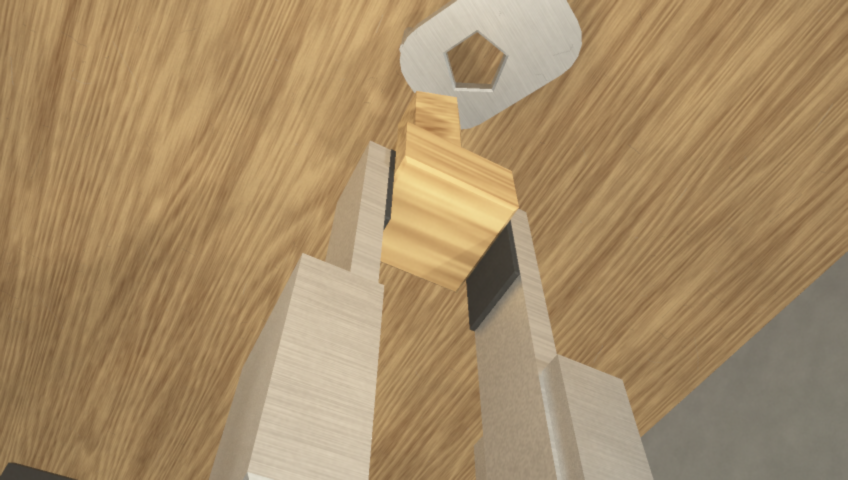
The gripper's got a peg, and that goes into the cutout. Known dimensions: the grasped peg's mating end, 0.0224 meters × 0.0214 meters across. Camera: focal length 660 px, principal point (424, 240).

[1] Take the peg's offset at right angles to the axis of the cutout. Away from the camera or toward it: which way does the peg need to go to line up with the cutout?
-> toward

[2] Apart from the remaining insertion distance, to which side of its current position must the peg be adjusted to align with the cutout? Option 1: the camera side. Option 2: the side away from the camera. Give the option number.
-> 1

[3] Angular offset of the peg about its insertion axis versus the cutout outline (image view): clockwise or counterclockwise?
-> counterclockwise

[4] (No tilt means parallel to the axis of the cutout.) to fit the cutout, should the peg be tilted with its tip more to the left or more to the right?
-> right

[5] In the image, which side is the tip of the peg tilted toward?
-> Left

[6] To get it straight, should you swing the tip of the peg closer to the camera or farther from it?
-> farther

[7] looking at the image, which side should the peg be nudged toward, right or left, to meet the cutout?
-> right
